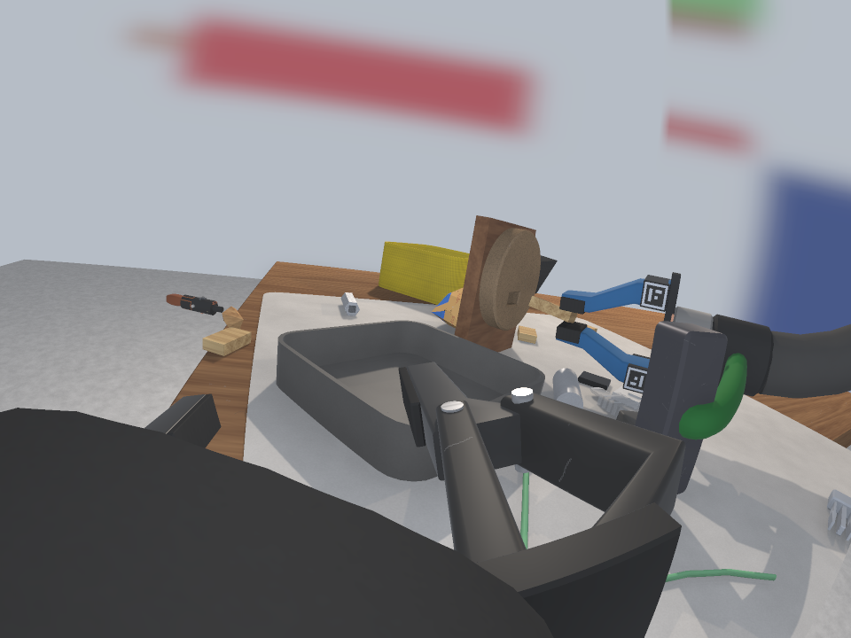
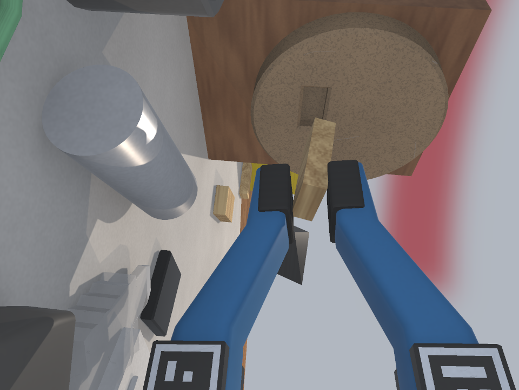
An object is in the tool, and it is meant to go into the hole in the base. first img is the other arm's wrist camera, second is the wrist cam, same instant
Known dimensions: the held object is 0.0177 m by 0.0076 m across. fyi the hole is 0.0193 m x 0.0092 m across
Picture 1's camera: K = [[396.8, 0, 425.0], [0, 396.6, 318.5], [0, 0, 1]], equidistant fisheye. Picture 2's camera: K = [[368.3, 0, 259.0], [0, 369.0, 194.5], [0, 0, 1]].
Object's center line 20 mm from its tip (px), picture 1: [558, 311]
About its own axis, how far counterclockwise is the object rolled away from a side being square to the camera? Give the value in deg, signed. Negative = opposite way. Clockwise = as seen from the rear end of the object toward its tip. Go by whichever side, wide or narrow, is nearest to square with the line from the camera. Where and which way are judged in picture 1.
2.5
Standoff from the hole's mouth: 16.5 mm
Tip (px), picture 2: [318, 138]
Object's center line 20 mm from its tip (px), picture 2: [312, 177]
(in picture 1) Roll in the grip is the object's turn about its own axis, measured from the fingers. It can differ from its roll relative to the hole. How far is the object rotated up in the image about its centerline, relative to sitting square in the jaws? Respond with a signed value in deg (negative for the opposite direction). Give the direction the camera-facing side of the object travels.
16.4
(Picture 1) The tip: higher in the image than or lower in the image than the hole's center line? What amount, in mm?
2.3 mm higher
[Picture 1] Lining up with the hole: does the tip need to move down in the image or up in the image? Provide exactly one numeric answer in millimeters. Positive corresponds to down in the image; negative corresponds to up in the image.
2.3
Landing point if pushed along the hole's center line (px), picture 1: [514, 296]
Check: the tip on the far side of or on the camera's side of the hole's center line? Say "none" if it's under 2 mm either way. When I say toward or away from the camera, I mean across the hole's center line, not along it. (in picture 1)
none
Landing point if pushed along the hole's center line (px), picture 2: [319, 109]
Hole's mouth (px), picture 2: [313, 109]
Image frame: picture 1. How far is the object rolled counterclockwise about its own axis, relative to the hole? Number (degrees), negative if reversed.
-8.6
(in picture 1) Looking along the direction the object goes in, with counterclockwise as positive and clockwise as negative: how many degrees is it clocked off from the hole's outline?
-8.6°
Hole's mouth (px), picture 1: [513, 299]
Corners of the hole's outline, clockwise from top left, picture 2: [303, 88], [328, 90], [321, 129], [299, 127]
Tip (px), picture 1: [534, 301]
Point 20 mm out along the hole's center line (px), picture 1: [538, 306]
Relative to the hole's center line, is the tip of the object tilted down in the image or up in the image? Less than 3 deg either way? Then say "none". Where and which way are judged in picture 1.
Up
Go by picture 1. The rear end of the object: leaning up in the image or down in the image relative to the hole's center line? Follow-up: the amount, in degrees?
5.8 deg down
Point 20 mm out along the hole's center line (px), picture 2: [311, 144]
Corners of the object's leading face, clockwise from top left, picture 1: [532, 295], [540, 298], [536, 307], [528, 305]
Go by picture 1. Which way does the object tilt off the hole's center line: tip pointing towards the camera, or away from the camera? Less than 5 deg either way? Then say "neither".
neither
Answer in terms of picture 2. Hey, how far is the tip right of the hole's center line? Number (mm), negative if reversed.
2.4
